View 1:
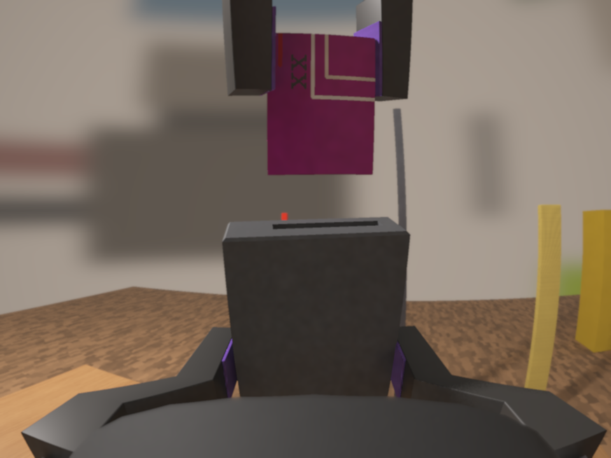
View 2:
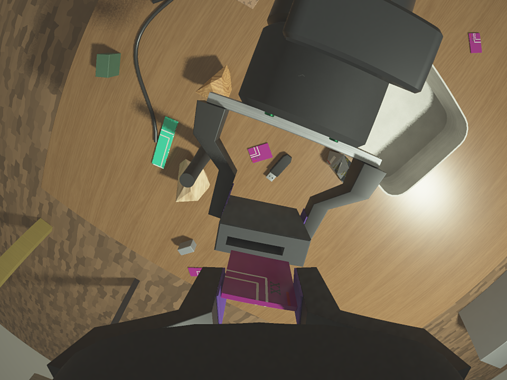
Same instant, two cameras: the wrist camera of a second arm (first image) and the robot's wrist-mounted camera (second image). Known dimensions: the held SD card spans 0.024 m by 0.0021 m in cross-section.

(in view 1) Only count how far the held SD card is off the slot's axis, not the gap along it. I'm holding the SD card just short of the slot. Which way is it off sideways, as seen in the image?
Left.
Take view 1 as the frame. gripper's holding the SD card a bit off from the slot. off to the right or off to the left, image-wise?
to the left
